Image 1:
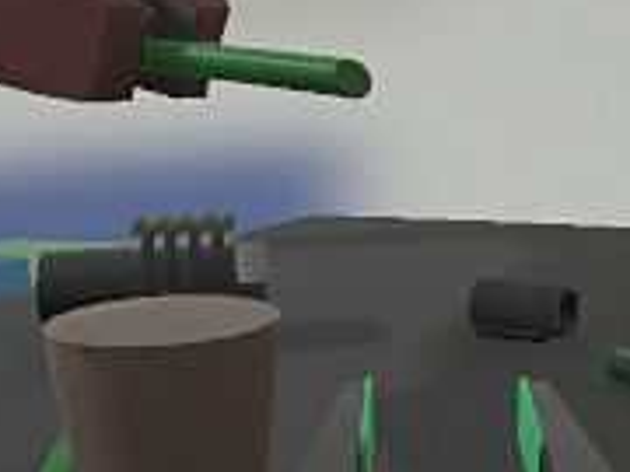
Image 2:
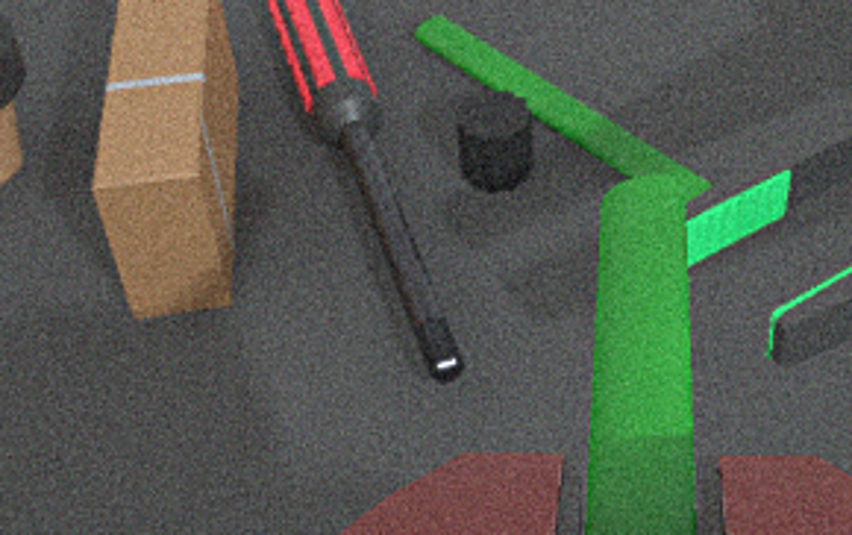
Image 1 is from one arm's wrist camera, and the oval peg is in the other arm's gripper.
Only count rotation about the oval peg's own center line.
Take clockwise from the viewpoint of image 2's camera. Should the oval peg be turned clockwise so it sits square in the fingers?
yes

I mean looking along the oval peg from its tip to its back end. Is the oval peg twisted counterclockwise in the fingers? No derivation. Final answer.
no

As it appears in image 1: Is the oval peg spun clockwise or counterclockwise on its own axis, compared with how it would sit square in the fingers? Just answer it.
clockwise

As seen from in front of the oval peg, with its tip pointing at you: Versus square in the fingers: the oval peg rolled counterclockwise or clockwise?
clockwise
